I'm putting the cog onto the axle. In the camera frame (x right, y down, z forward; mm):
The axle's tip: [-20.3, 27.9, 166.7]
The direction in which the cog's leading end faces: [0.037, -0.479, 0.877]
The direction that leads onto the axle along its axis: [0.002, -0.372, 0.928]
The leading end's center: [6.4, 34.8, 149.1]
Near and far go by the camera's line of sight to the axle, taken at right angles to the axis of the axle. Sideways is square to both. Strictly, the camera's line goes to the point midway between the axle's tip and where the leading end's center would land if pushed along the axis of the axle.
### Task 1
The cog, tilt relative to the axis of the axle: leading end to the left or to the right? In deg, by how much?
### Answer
1° right
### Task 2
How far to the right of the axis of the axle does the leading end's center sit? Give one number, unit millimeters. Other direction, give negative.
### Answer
27
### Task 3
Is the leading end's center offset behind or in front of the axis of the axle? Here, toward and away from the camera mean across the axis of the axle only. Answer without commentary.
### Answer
In front
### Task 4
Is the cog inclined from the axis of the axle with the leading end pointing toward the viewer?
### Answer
Yes
